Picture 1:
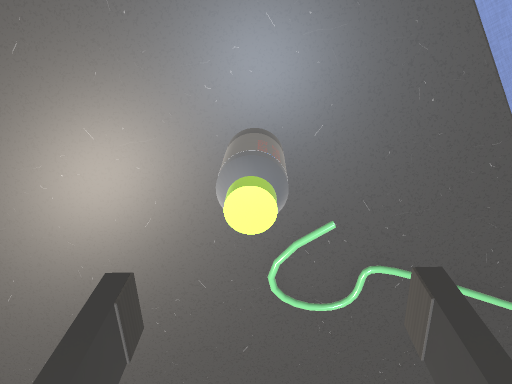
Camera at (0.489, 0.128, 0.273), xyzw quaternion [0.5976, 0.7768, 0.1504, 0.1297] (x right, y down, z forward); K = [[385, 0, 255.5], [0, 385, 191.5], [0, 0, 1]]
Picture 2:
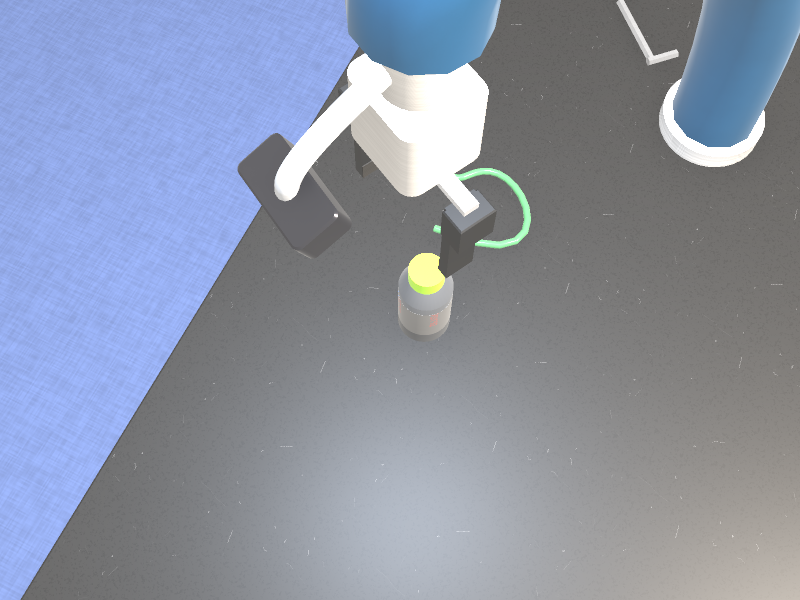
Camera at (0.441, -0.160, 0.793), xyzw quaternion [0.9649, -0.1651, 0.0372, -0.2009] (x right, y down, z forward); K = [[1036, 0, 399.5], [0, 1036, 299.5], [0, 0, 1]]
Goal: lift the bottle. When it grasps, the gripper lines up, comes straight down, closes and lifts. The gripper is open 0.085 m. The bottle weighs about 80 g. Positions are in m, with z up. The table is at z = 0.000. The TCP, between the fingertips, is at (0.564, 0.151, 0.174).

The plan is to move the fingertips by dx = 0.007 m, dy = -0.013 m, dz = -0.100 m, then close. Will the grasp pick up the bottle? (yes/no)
yes
